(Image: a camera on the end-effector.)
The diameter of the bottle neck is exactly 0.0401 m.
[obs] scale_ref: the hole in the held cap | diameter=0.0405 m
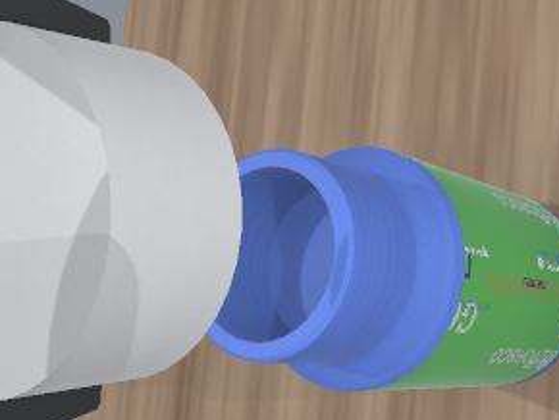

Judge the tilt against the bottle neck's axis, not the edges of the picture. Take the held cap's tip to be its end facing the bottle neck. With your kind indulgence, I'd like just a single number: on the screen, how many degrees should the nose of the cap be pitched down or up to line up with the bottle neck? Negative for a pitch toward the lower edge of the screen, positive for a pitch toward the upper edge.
-7°
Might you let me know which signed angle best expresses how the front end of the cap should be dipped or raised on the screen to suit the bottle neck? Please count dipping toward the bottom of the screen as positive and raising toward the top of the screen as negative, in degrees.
+7°
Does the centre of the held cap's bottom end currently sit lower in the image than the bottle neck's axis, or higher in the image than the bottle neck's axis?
Higher
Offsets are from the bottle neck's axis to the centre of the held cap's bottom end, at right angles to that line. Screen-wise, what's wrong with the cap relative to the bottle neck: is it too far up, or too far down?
It's too far up on the screen.
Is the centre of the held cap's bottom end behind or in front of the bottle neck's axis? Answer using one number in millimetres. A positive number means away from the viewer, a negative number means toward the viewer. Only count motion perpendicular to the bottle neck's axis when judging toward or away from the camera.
-16.7
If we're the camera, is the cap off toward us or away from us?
toward us
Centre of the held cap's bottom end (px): (118, 215)
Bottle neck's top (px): (263, 253)
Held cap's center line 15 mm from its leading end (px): (6, 211)
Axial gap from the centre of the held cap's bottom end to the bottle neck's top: 44.3 mm
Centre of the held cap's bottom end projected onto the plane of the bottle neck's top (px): (336, 252)
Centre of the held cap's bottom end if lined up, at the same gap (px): (33, 218)
